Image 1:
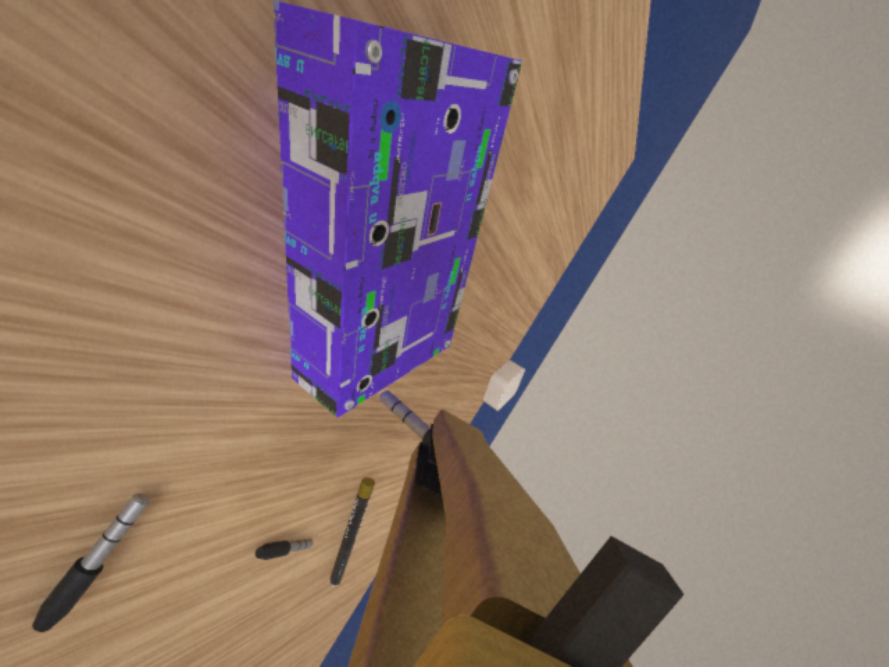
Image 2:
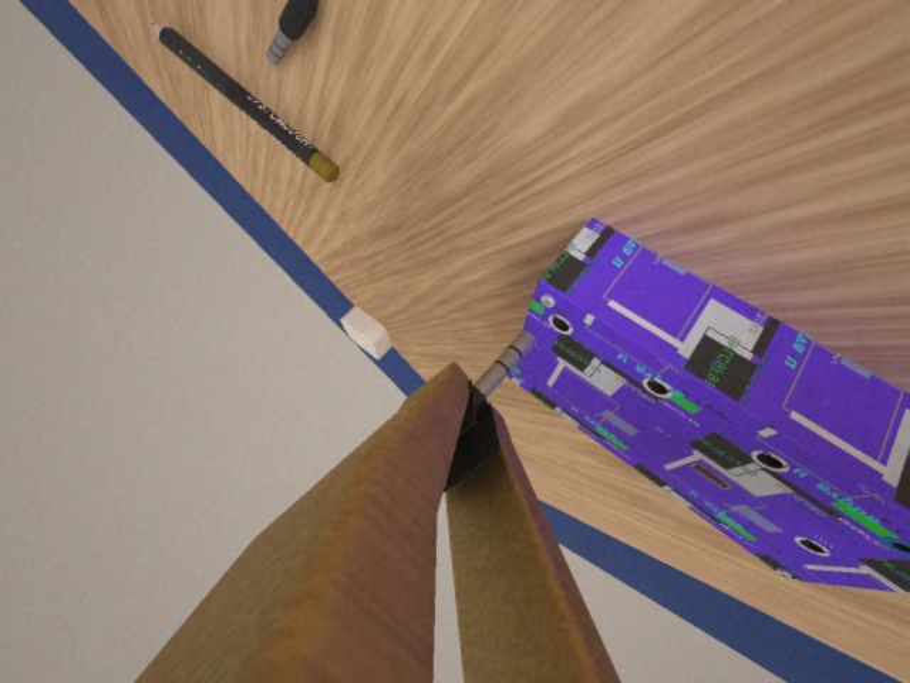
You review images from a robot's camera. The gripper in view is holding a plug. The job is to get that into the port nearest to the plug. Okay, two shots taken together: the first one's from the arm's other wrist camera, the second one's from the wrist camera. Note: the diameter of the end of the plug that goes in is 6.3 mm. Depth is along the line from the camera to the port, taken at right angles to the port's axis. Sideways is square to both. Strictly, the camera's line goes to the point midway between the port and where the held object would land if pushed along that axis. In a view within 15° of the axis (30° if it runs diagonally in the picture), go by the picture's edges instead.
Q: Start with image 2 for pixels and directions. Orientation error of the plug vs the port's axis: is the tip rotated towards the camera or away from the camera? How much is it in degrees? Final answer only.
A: 2.8 degrees away
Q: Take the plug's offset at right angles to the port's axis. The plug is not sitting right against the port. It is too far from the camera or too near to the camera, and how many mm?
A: Too far from the camera, by 7.5 mm.
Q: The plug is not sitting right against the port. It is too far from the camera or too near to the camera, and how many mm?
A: Too far from the camera, by 7.5 mm.
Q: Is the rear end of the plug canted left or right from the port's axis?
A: left
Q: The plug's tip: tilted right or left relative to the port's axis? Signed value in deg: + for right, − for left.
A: 2.5
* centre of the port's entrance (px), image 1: [364, 383]
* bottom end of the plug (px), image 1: [383, 394]
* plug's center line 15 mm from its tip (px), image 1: [405, 414]
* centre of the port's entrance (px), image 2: [560, 324]
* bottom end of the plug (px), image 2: [530, 335]
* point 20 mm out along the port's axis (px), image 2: [526, 366]
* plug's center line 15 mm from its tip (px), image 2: [504, 364]
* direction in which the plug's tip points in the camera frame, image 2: [0.66, -0.66, 0.37]
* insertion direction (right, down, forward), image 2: [0.63, -0.70, 0.34]
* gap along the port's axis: 6.4 mm
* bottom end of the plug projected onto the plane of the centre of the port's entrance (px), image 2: [540, 323]
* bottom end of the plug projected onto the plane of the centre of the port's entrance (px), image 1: [373, 387]
